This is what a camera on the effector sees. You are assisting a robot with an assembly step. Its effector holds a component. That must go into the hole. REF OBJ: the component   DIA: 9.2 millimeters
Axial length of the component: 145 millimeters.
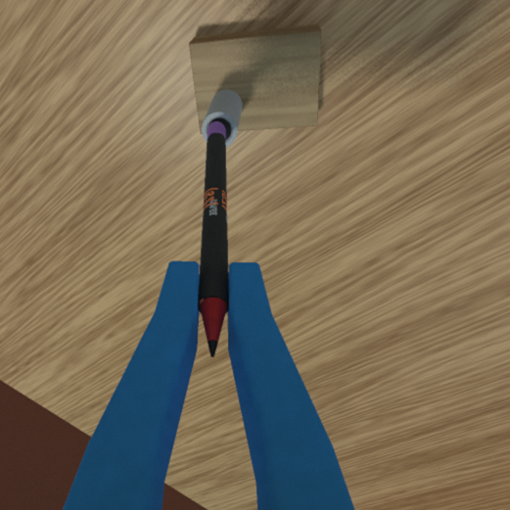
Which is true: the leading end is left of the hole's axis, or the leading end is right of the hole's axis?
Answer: left
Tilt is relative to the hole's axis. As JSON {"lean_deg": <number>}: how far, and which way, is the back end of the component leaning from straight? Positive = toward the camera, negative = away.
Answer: {"lean_deg": -2}
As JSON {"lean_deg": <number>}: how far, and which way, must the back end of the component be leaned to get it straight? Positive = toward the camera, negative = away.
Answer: {"lean_deg": 2}
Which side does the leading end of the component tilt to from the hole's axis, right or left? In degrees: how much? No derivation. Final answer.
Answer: left, 7 deg
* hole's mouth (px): (219, 130)
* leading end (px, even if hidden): (216, 129)
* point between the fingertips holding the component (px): (213, 284)
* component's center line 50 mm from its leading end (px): (215, 177)
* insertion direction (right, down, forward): [0.10, -0.62, 0.78]
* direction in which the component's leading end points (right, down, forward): [0.00, -0.68, 0.74]
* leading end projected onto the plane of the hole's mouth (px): (216, 129)
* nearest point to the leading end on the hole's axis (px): (219, 130)
